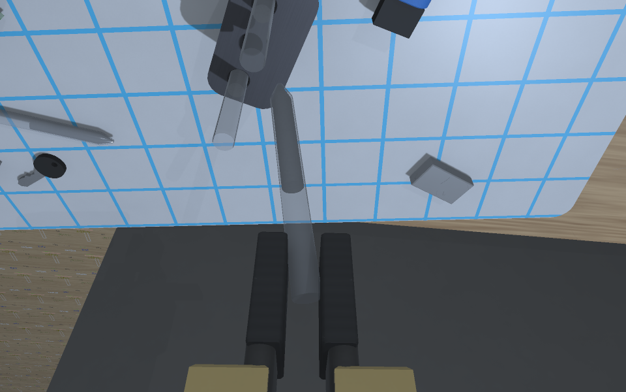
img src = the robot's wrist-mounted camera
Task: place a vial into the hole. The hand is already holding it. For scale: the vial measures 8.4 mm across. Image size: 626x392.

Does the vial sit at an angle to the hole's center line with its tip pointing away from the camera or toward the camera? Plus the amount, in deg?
toward, 10°

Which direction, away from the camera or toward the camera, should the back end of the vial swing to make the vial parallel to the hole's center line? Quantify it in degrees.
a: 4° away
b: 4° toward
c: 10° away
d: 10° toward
d

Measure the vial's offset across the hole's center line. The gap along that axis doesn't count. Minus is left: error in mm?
14.0 mm

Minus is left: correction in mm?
-14.0 mm

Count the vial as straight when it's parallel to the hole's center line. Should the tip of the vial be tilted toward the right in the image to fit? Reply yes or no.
yes

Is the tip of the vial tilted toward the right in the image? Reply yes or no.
no
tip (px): [279, 84]
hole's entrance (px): [250, 44]
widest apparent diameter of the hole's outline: 24 px
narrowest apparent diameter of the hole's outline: 21 px
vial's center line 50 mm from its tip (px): [294, 196]

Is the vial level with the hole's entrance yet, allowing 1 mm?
no
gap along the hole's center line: 3.11 cm
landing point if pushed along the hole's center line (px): [283, 46]
